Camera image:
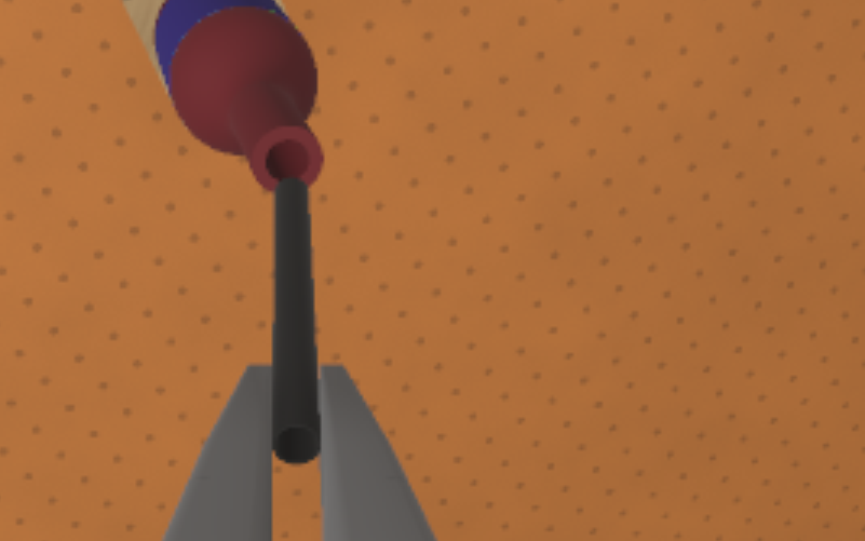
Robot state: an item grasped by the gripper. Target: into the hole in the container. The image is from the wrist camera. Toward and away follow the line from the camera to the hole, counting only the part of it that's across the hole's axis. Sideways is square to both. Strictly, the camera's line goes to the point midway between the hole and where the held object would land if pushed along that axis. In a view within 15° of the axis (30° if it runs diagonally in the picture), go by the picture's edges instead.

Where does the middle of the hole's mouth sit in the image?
(287, 161)
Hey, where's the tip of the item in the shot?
(291, 193)
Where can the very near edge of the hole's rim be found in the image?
(277, 142)
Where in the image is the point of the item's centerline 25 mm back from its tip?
(293, 261)
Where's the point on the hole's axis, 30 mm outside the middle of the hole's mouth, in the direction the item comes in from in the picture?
(319, 219)
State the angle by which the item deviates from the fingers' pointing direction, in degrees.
0.0 degrees
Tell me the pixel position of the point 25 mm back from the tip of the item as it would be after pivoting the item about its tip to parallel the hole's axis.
(320, 248)
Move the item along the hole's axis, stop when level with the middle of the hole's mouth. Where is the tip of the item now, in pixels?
(272, 156)
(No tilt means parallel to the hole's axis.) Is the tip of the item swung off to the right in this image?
Yes.
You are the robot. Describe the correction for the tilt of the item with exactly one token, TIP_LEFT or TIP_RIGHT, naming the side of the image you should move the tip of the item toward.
TIP_LEFT
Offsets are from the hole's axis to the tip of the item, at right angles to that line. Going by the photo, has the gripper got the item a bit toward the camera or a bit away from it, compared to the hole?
A bit toward the camera, 2 mm.
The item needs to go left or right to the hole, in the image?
Right
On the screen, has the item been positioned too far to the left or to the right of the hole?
It has been positioned too far to the left.
